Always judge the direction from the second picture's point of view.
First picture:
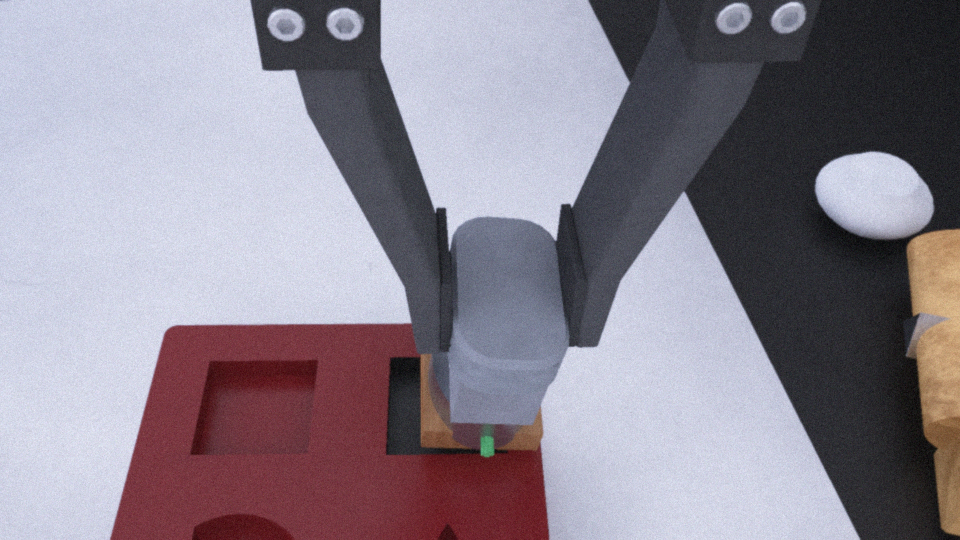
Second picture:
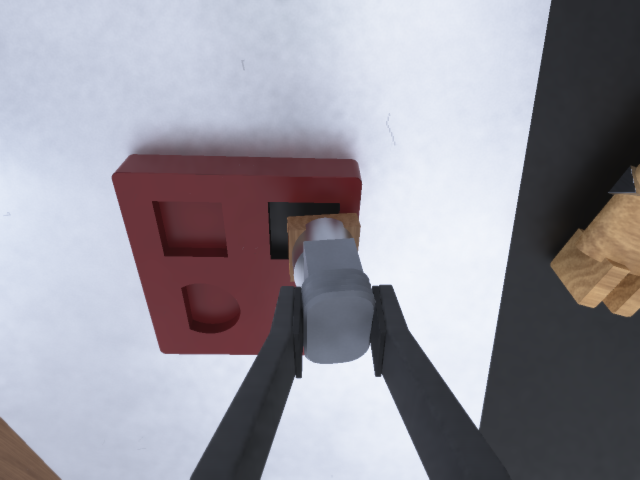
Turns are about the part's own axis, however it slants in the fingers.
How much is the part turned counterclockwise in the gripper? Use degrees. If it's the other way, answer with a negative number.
-2
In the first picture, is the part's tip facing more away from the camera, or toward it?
away
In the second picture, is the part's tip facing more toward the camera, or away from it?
away
